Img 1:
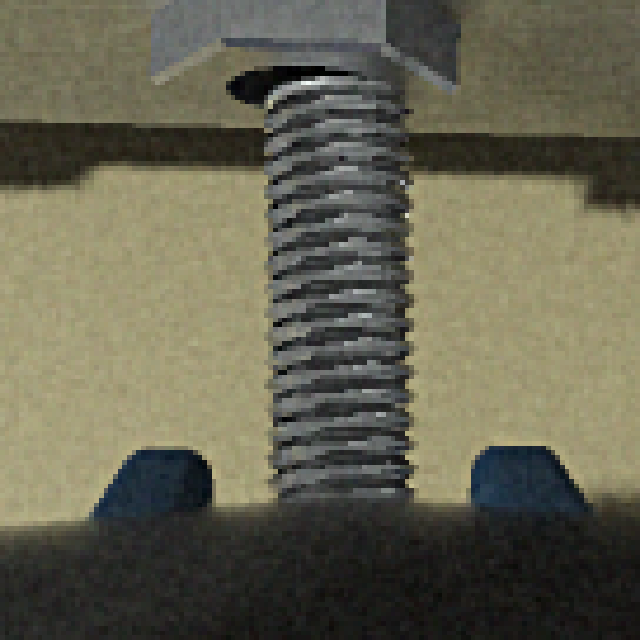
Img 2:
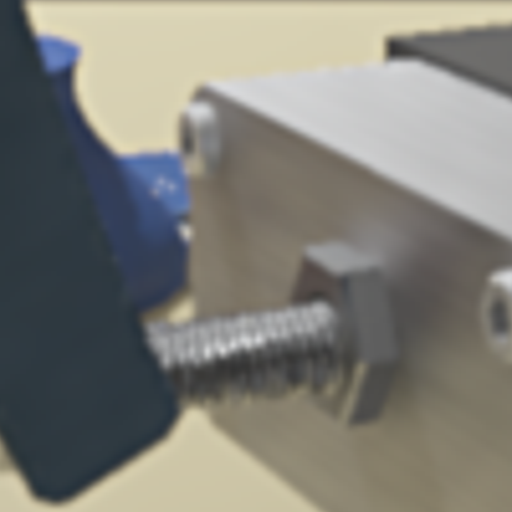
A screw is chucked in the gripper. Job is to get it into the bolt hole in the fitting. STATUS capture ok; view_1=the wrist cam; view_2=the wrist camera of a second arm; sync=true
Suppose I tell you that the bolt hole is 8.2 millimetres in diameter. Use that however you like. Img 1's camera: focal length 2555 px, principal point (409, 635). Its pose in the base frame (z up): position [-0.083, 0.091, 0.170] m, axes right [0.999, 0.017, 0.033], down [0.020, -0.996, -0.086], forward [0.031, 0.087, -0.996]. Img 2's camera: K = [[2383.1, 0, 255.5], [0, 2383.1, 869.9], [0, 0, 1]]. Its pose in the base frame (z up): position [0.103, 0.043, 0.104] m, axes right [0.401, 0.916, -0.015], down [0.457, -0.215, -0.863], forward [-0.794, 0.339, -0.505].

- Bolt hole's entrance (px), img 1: (304, 90)
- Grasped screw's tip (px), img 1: (337, 99)
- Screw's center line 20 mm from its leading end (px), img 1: (341, 473)
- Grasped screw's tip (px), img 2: (326, 348)
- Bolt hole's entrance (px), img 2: (321, 338)
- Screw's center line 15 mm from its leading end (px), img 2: (171, 367)
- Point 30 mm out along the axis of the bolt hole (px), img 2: (1, 387)
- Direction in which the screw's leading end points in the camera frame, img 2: [0.90, -0.19, 0.39]
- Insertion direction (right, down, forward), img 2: [0.92, -0.21, 0.34]
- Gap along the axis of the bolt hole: 0.3 mm
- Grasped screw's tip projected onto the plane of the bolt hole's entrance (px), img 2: (329, 347)
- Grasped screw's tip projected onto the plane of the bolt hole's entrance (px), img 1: (337, 93)
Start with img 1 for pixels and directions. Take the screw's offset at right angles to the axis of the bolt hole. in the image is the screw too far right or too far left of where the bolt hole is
too far right
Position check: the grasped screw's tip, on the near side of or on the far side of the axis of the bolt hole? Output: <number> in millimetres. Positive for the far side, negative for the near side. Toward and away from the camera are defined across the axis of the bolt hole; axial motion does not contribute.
0.4
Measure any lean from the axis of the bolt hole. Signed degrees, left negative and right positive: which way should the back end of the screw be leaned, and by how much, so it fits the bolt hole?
-2°
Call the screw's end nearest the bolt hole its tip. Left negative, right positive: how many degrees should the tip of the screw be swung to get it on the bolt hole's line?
2°
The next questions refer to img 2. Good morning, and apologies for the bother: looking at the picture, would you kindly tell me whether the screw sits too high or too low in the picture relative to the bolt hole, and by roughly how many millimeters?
Too low, by 0.9 mm
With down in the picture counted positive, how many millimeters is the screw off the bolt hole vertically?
0.9 mm
